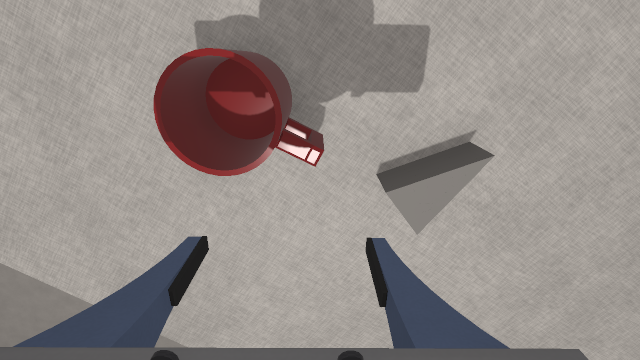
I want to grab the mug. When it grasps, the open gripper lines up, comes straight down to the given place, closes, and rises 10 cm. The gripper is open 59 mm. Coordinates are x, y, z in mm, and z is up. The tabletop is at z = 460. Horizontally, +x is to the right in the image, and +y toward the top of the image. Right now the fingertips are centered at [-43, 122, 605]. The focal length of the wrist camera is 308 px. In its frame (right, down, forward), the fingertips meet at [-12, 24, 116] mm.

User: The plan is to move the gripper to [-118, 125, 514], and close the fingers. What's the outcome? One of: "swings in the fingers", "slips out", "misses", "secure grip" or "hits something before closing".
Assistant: hits something before closing
